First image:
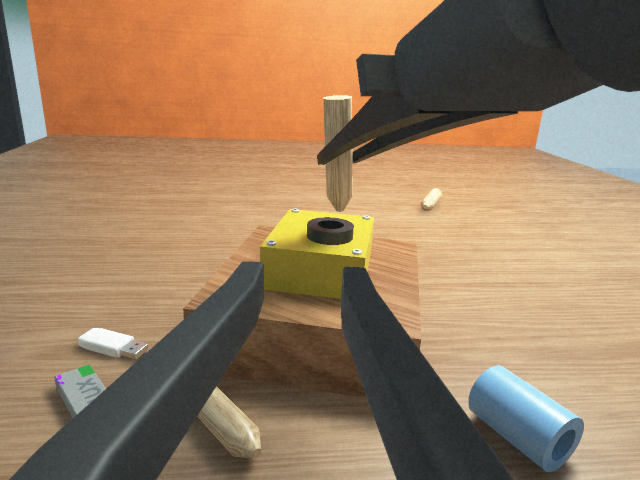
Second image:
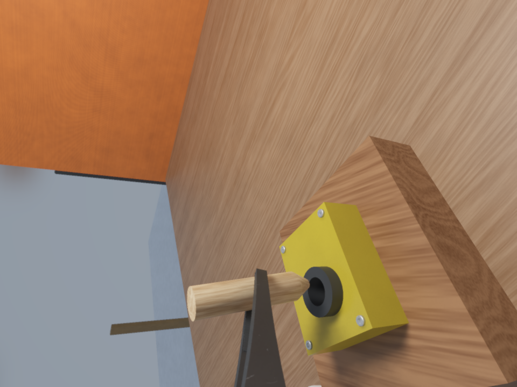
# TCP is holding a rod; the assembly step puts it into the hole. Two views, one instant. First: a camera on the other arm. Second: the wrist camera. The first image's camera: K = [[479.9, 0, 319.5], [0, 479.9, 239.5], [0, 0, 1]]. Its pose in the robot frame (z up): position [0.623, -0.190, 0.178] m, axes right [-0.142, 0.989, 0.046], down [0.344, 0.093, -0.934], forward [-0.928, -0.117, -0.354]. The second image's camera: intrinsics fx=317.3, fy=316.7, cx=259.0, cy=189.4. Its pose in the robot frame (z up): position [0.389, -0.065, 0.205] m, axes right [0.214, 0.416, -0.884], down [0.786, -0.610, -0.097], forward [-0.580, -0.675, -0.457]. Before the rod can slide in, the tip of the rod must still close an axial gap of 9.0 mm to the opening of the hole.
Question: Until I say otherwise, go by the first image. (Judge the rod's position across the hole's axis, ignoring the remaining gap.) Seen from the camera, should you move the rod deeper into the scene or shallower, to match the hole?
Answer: Shallower
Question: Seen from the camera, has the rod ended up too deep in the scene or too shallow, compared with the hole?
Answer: Too deep
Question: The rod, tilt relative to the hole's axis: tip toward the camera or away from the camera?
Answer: Away
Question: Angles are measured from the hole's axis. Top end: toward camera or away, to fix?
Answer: away
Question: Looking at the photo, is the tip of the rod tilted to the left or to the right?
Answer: To the right.
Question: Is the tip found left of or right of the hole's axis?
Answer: Right
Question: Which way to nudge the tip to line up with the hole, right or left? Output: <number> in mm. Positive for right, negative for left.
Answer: -5.5
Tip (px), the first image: (339, 210)
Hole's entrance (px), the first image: (330, 224)
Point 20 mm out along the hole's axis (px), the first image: (332, 194)
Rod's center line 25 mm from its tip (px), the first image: (339, 172)
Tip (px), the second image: (307, 283)
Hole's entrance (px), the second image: (316, 291)
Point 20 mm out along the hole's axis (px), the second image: (288, 293)
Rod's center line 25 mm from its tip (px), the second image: (270, 290)
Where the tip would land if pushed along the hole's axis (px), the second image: (319, 283)
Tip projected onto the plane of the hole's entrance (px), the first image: (339, 223)
